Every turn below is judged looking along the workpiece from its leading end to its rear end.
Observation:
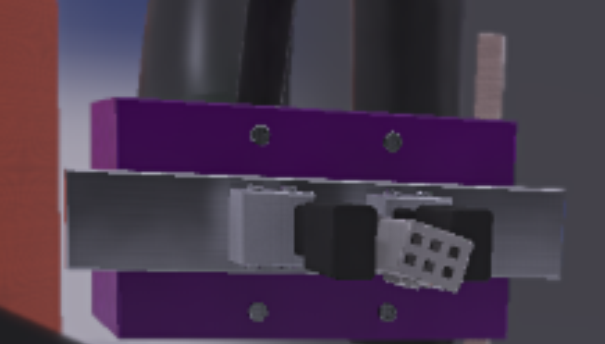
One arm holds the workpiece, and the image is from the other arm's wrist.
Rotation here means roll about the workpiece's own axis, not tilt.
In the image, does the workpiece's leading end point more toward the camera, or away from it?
Toward

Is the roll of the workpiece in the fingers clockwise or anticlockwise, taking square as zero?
Clockwise

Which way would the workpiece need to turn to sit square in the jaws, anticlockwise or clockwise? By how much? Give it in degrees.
Anticlockwise, 17 degrees
